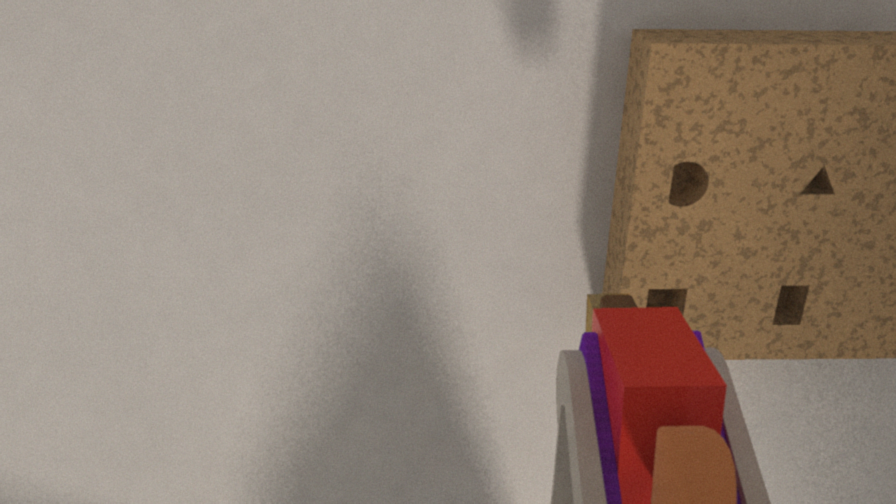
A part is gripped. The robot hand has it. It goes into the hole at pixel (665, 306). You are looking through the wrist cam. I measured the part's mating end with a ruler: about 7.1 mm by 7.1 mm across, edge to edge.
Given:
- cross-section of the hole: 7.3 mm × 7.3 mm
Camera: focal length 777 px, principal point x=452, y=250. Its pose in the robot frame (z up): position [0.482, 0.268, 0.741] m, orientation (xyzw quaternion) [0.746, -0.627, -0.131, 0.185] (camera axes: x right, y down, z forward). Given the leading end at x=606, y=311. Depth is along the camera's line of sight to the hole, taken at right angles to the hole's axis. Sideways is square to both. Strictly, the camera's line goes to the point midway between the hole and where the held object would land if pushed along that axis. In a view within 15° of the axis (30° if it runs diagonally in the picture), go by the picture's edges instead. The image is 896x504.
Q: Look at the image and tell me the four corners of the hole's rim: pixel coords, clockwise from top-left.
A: x=648, y=288, x=687, y=288, x=682, y=322, x=643, y=322
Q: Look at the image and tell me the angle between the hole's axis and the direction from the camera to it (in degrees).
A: 35
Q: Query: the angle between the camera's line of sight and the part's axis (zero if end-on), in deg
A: 28
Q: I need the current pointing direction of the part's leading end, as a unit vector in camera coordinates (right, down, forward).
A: [0.00, -0.36, 0.93]
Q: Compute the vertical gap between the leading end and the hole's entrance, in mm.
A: 10.1
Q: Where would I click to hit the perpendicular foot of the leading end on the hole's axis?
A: x=681, y=335
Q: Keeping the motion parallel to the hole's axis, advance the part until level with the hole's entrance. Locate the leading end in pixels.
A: x=594, y=283
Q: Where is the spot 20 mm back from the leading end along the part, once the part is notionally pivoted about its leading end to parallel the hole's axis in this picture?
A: x=635, y=380
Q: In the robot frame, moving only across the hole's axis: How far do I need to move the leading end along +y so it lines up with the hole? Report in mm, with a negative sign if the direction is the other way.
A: -14.4
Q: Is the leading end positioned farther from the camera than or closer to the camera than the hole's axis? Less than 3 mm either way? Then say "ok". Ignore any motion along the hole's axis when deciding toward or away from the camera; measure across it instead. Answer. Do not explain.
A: closer
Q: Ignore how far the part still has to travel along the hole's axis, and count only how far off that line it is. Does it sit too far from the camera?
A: No.
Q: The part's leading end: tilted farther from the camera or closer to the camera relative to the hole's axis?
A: farther
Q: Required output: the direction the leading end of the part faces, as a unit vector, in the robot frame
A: [-0.08, -0.05, -1.00]
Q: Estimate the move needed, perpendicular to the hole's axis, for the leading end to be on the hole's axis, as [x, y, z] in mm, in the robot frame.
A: [-2.5, -14.4, 0.0]
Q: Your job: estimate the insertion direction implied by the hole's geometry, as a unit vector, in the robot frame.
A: [0.00, 0.00, -1.00]
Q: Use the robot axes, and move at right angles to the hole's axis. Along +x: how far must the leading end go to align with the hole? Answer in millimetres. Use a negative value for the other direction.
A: -2.5
